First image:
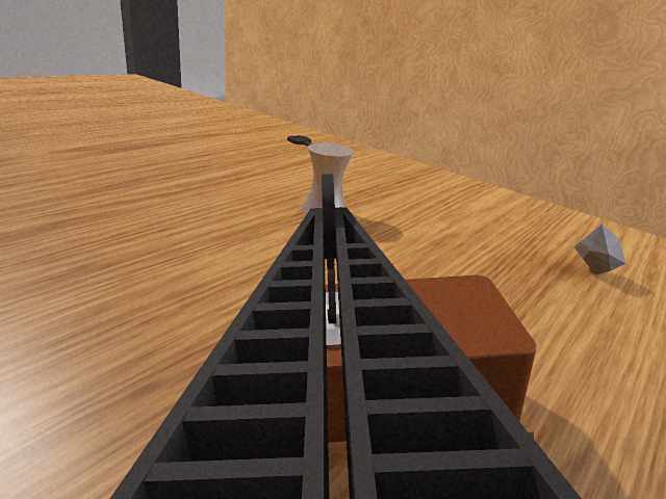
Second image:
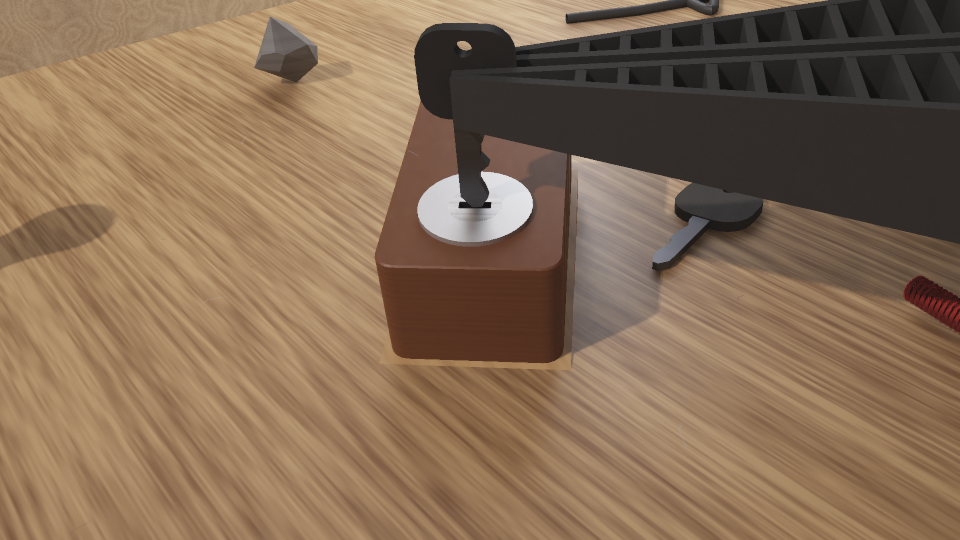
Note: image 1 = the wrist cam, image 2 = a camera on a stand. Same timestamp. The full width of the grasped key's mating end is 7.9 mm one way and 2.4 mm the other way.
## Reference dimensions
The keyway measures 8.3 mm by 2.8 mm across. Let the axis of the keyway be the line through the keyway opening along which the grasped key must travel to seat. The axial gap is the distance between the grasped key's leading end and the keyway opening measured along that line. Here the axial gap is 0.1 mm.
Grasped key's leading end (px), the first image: (332, 317)
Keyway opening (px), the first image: (331, 316)
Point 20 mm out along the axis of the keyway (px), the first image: (329, 265)
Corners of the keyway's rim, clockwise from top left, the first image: (326, 309), (335, 308), (336, 323), (328, 324)
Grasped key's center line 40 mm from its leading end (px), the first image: (328, 207)
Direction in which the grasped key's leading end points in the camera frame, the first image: [0.03, 0.88, 0.47]
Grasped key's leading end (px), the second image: (477, 204)
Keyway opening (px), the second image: (474, 205)
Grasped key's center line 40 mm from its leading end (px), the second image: (465, 61)
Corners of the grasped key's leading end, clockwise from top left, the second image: (473, 201), (482, 201), (481, 207), (472, 206)
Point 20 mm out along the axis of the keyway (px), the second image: (469, 138)
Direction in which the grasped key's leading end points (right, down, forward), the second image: [0.07, 0.75, 0.66]
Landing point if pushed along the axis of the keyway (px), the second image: (477, 204)
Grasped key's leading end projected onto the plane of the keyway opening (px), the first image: (332, 317)

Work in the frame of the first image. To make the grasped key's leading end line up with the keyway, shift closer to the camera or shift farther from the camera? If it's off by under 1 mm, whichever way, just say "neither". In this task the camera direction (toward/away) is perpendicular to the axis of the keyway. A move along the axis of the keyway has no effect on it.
neither

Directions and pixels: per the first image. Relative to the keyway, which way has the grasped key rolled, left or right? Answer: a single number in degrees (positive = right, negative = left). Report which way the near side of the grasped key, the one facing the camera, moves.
-3

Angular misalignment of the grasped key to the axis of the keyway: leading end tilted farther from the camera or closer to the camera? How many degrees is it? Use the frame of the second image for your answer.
0 degrees
